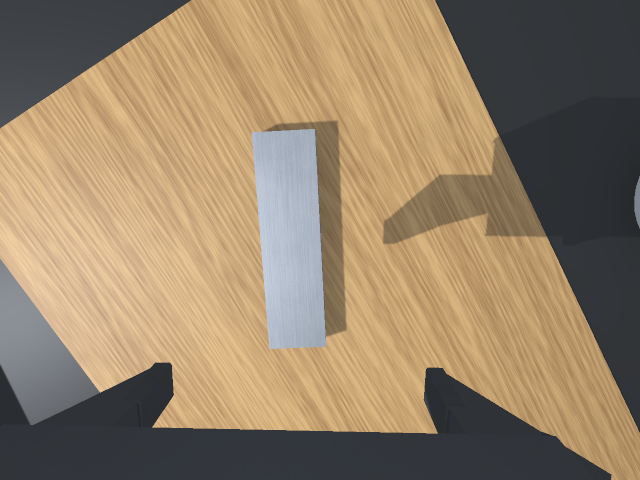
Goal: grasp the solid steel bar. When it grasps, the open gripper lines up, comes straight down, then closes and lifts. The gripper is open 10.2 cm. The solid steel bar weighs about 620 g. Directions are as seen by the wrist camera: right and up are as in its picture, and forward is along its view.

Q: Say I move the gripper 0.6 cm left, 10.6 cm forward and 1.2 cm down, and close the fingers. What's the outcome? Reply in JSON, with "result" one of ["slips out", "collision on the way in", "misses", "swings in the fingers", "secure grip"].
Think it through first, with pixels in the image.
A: Open fingertips: (225, 339) and (372, 342)
Their height above the table: 0.6 cm
Way in: clear.
The fingers overlap it by 0.9 cm from their tips.
Width at the pads: 3.8 cm
Once gripped, the pads press on it head-on.
Weight: about 620 g
Center of mass: (291, 243), 6.8 cm horizontally from the middle of where it's gripped
That's more twist than the pads can resist.
Answer: {"result": "swings in the fingers"}

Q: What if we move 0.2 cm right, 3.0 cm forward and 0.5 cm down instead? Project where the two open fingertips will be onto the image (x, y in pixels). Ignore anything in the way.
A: (201, 366) and (409, 370)

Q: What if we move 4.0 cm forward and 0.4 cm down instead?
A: (204, 357) and (402, 361)
